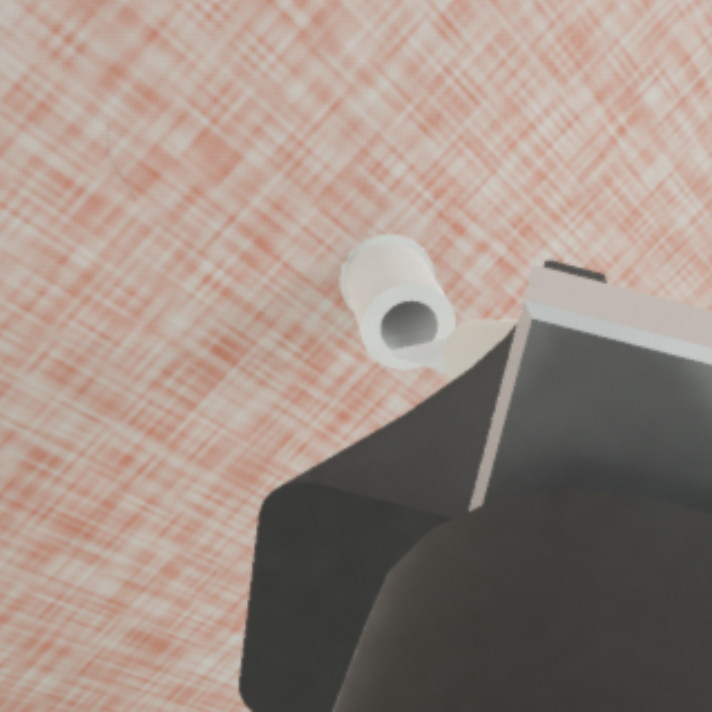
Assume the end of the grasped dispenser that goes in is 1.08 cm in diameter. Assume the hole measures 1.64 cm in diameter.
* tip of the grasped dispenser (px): (394, 353)
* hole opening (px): (409, 327)
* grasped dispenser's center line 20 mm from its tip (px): (434, 354)
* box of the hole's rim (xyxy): [380, 300, 437, 353]
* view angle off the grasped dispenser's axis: 31°
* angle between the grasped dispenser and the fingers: 50°
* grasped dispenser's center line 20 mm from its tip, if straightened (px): (407, 388)
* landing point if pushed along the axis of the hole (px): (392, 349)

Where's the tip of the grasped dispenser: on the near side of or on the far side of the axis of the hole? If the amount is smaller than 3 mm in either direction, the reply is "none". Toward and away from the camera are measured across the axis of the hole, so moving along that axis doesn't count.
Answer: far side

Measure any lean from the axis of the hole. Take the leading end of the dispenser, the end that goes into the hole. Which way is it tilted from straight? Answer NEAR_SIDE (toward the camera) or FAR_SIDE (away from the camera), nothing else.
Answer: FAR_SIDE

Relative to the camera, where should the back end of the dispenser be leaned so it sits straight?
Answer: Away from the camera

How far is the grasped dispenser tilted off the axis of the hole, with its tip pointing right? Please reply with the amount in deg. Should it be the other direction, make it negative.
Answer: -29

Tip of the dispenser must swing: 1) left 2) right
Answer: 2

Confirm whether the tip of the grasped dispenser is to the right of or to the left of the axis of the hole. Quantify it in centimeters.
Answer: 0.66 cm left

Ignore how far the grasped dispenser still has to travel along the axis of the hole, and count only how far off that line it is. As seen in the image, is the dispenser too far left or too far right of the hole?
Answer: Too far left
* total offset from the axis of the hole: 0.79 cm
